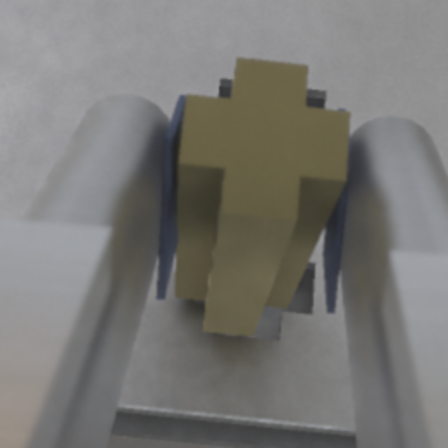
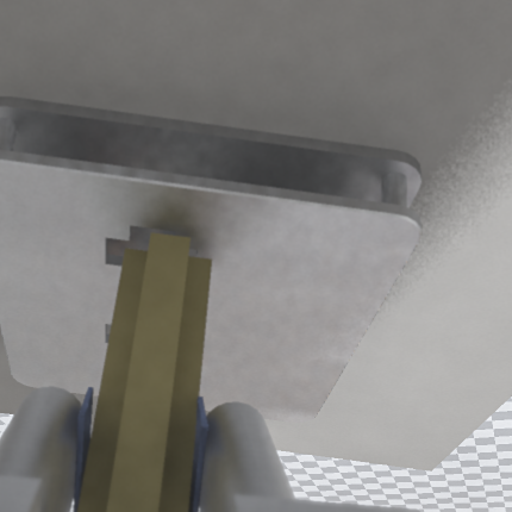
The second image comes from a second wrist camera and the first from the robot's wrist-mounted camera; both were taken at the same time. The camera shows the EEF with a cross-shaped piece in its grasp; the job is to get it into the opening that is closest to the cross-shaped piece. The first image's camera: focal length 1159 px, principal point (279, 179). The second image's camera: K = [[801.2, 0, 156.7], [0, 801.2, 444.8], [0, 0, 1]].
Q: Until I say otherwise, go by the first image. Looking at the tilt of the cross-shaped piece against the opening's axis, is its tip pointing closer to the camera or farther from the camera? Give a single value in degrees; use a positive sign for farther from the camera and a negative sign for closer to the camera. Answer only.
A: 10
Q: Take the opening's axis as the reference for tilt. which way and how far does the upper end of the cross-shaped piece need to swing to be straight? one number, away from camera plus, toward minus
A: +10°
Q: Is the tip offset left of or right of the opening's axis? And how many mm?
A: 3.8 mm left
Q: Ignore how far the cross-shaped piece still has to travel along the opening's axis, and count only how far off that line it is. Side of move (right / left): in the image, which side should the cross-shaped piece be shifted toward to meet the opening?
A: Right
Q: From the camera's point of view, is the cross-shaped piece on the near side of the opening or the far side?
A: The near side.
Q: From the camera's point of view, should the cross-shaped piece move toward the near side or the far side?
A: Toward the far side.
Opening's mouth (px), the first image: (255, 282)
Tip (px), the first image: (233, 278)
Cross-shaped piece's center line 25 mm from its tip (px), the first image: (242, 237)
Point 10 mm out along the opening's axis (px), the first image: (261, 256)
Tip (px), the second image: (167, 267)
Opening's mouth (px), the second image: (150, 257)
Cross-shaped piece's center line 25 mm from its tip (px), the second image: (154, 358)
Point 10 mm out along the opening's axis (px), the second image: (144, 296)
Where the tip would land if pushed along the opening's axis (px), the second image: (168, 256)
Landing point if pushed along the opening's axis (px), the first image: (231, 285)
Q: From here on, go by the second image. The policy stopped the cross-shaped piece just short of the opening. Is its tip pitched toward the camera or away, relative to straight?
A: Its tip is pitched away from the camera.
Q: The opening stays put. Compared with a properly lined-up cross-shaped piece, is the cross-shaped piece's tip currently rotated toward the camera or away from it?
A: The tip is rotated 10° away from the camera.
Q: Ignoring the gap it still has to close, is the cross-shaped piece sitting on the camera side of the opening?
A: Yes
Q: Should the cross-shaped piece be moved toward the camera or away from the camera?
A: away from the camera
